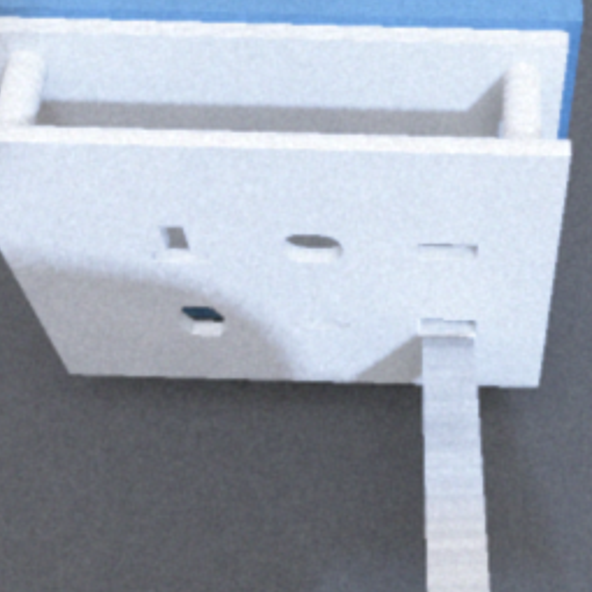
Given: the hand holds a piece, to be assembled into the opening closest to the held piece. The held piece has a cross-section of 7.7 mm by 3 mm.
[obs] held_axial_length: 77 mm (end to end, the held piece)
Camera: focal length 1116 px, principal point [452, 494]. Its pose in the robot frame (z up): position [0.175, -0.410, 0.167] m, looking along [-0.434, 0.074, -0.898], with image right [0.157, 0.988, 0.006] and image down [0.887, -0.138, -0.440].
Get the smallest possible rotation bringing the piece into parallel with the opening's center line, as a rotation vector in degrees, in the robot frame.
[2, 10, -3]
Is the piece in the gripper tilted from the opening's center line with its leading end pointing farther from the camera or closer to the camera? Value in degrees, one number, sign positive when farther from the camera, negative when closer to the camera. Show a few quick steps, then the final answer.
If it were straight, the piece would be seen about 56° from end-on
It's seen about 46° from end-on
Its tail end leans 56 - 46 = 10° closer to the camera, so its leading end points farther from the camera
Answer: 10
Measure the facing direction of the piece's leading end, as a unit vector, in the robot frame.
[-0.98, 0.12, -0.18]
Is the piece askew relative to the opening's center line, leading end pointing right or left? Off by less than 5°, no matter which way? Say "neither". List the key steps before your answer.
Leading end at [448, 344]
30 mm back along its center line: [454, 507]
If it were straight, that would be at [441, 526]
The difference has a component of 12.4 px right
At about 7.34 px/mm, that's 12.4 / 7.34 = 1.7 mm
Its tail end leans asin(1.7 / 30) = 3° that way, so its leading end points left
Answer: neither
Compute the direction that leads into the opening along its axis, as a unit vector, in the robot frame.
[-0.98, 0.18, 0.00]
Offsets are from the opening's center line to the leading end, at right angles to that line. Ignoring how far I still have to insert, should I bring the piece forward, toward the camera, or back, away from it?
I should bring it forward.
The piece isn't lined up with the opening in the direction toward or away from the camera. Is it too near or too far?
Too far
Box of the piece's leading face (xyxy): [422, 337, 473, 352]
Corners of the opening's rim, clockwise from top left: [419, 320], [474, 322], [474, 335], [420, 333]
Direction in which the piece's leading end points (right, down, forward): [-0.03, -0.81, 0.59]
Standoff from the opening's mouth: 1.7 mm
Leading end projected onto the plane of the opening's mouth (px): [448, 335]
